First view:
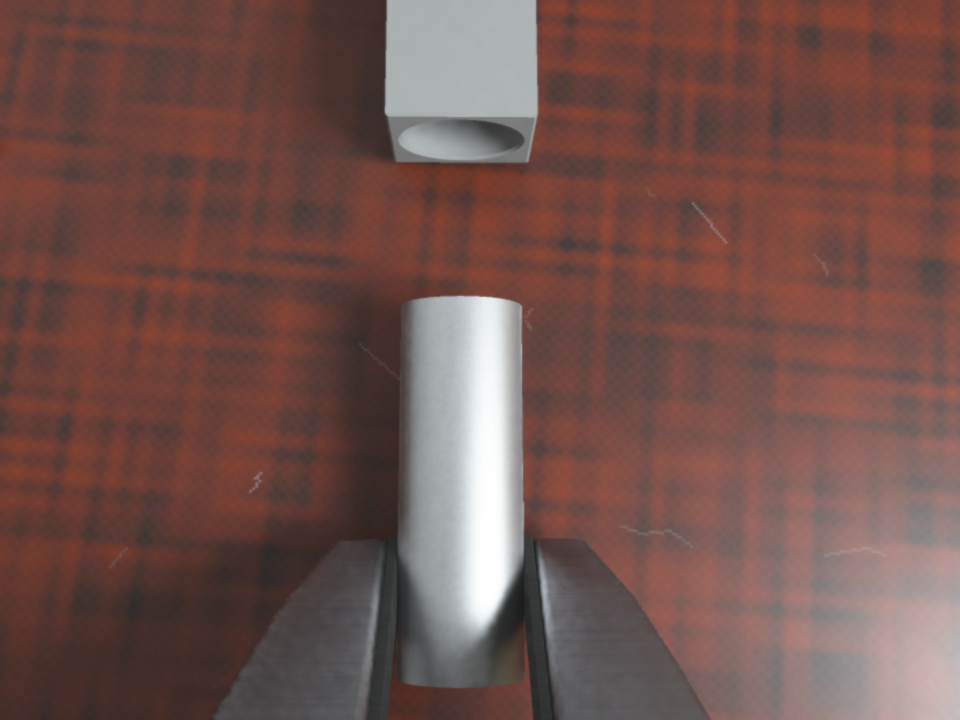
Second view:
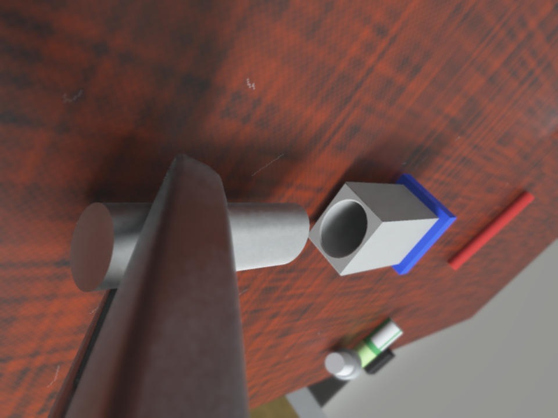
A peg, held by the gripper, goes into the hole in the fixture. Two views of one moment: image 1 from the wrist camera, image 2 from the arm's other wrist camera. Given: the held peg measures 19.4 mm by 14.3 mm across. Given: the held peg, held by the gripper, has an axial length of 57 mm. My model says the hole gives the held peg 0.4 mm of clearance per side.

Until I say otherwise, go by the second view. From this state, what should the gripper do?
It's lined up and straight, so slide it straight in.
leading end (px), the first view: x=461, y=306
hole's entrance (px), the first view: x=461, y=141
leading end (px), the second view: x=285, y=233
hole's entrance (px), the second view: x=342, y=229
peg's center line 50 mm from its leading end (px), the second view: x=122, y=245
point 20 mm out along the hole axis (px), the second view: x=304, y=232
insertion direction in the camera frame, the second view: [0.66, -0.01, 0.75]
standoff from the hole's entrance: 28.4 mm
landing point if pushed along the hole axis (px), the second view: x=342, y=229
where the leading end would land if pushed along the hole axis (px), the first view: x=461, y=140
